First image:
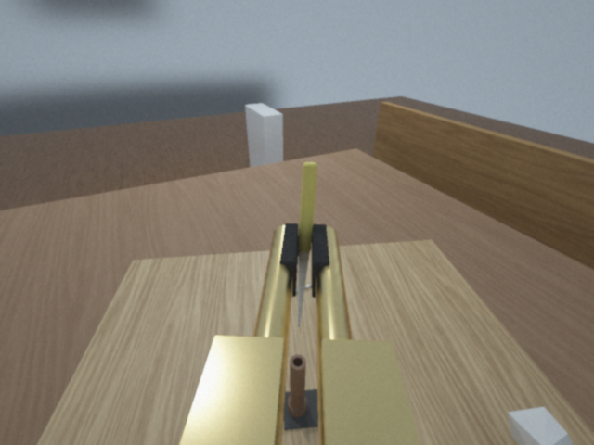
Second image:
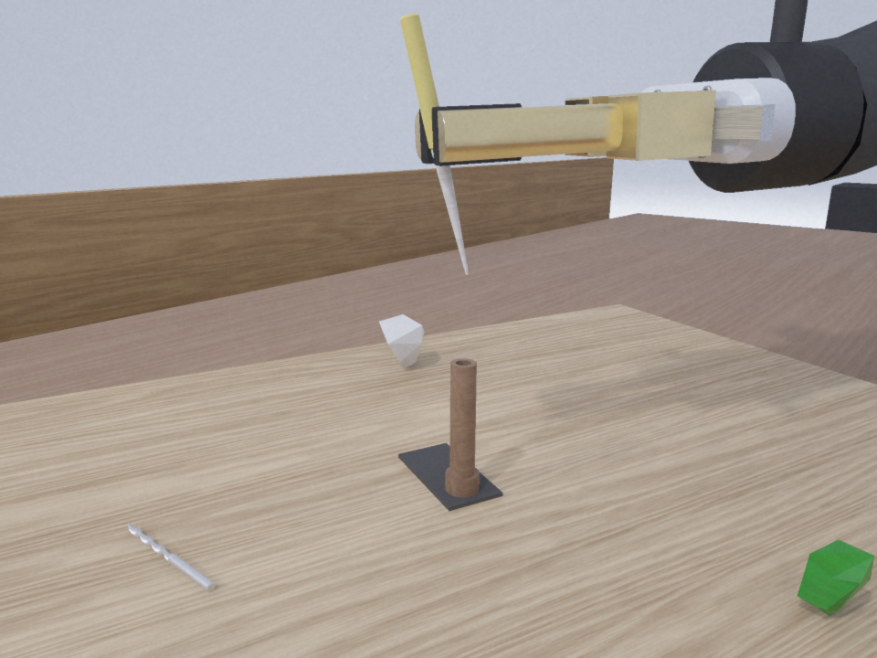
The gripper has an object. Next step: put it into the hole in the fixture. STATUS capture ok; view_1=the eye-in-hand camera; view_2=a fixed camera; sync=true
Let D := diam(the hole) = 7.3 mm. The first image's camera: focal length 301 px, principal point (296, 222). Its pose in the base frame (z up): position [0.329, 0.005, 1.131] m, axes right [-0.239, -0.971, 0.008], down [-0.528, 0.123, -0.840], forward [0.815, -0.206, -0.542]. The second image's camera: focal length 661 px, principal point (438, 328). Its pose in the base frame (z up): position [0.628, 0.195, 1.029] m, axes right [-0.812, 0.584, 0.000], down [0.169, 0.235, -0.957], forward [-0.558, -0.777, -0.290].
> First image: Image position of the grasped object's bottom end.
(298, 326)
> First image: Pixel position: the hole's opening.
(297, 361)
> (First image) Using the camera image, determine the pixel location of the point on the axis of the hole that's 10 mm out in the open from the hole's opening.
(298, 353)
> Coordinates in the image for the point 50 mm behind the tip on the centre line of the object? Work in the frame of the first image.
(303, 257)
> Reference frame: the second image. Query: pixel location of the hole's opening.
(463, 362)
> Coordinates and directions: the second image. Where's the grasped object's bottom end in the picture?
(467, 274)
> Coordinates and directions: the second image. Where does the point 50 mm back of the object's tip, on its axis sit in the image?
(441, 159)
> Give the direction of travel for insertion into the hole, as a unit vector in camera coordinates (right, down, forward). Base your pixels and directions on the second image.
[0.00, 0.96, 0.29]
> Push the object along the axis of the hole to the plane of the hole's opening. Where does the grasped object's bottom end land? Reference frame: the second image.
(466, 362)
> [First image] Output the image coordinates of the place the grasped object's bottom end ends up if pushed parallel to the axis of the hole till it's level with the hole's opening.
(298, 363)
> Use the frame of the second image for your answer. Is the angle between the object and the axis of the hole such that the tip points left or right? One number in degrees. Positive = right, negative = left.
+13
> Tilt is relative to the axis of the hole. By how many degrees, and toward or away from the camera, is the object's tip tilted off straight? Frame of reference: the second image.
3 degrees, away from the camera.
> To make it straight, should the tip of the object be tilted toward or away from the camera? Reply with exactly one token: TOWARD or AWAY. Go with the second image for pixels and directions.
TOWARD
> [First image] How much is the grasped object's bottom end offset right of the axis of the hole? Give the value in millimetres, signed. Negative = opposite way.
+0.1
